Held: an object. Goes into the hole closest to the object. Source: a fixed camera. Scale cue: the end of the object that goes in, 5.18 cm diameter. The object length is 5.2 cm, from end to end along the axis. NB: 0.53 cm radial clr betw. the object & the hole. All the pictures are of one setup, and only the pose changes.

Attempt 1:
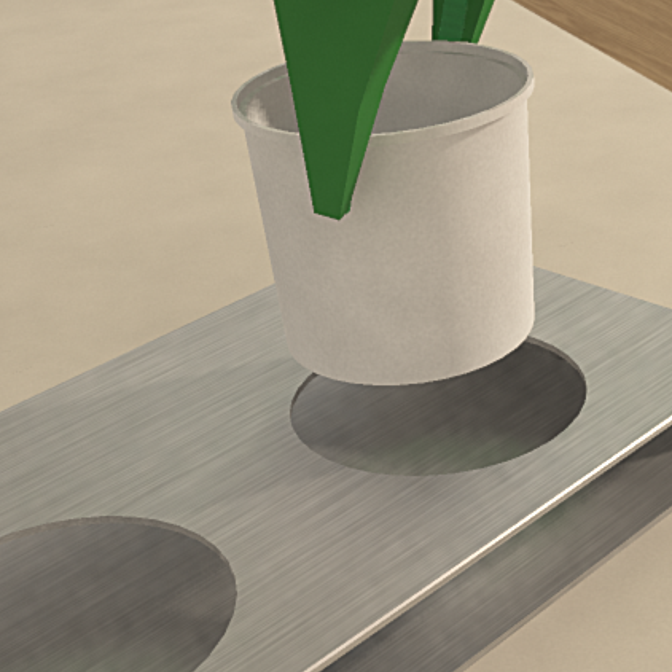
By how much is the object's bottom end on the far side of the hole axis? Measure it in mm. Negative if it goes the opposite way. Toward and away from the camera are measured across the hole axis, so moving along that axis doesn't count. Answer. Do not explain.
5.5
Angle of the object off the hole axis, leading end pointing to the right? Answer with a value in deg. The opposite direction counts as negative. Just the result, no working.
0
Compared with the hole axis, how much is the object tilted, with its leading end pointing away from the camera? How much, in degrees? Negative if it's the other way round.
0

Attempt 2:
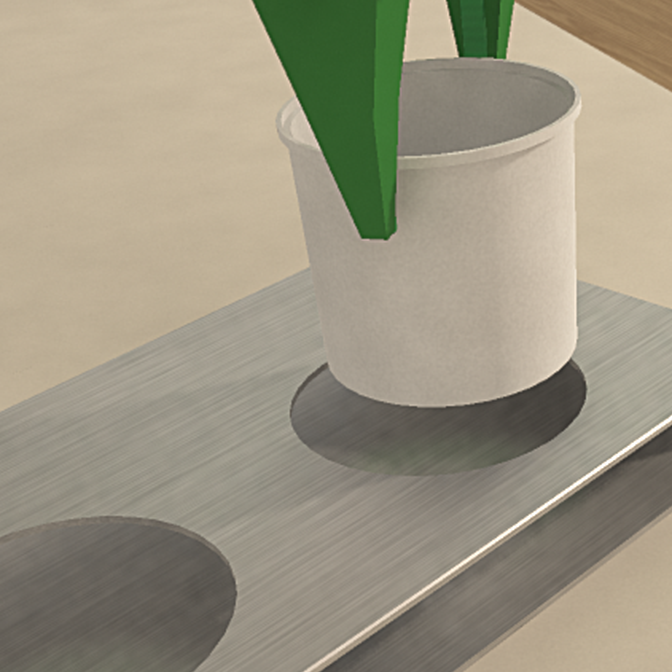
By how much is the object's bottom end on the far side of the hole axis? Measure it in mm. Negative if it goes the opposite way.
0.7
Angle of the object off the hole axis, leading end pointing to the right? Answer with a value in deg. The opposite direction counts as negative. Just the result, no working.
0
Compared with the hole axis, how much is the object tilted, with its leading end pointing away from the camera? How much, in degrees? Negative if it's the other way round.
0

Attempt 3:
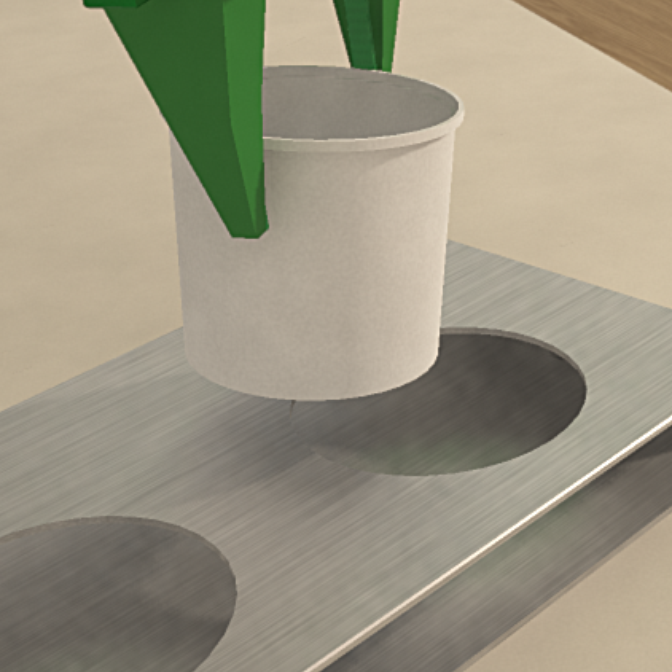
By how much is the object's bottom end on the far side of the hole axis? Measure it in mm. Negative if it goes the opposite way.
3.6
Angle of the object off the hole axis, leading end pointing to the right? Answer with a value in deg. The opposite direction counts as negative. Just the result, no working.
-7
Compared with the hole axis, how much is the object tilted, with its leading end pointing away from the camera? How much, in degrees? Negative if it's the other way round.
-4

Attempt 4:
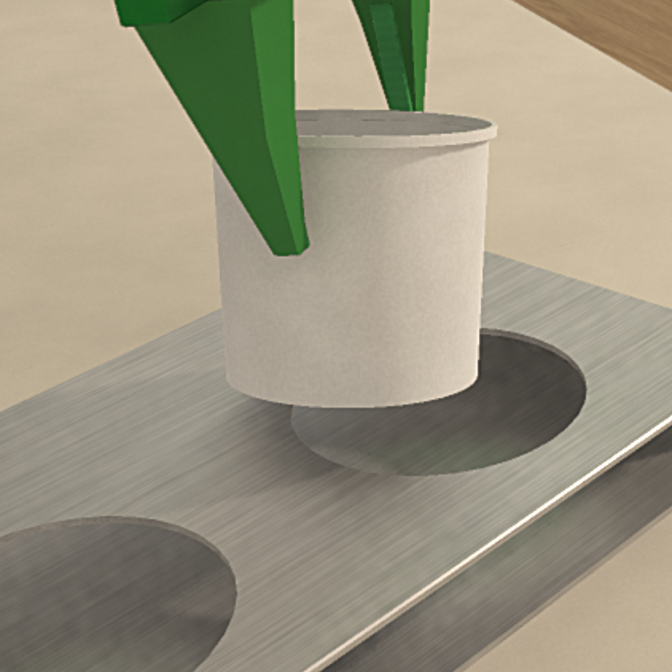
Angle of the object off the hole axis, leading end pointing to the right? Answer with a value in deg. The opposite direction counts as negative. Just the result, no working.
-6
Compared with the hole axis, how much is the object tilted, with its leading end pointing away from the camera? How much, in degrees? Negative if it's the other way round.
-13

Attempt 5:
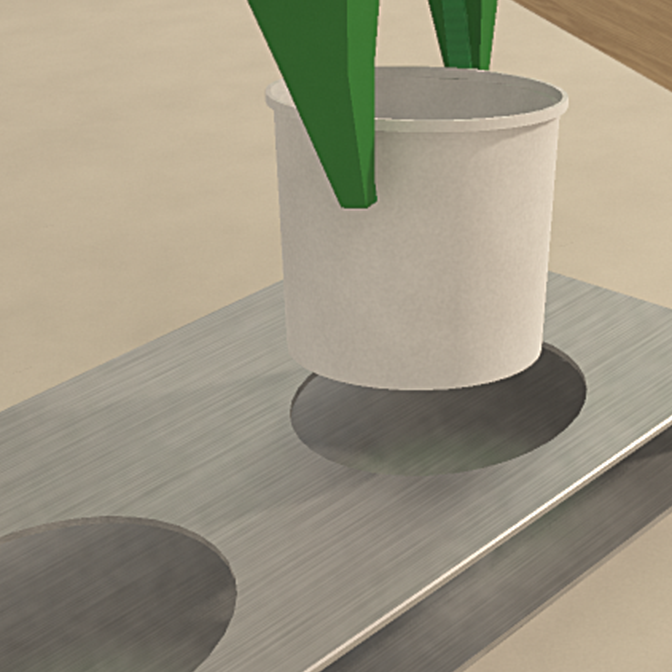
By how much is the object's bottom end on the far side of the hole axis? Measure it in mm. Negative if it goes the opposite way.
-1.5
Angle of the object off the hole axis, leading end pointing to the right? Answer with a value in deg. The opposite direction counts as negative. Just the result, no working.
-6
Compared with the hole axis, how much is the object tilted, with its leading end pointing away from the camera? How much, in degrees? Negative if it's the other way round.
-7

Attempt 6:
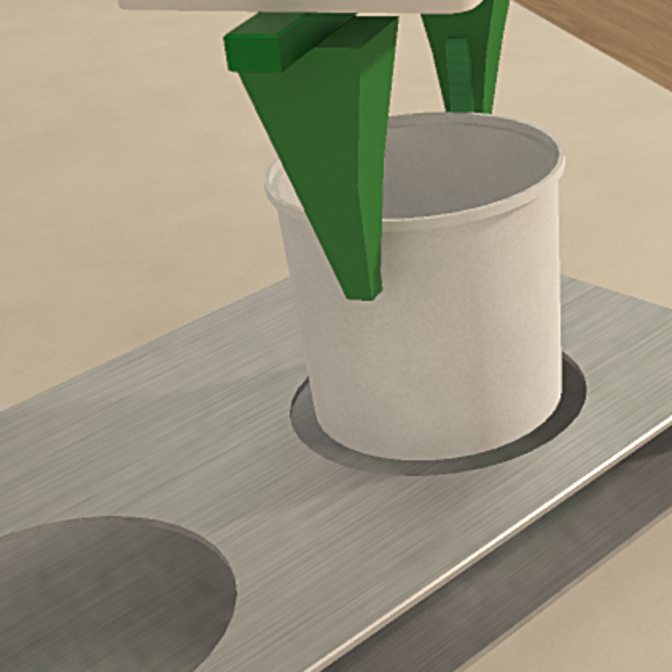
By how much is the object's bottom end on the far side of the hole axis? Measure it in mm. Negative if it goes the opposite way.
0.0
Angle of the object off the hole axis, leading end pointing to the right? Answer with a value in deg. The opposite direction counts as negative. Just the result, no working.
0
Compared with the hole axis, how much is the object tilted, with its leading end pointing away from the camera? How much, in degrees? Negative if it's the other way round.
0
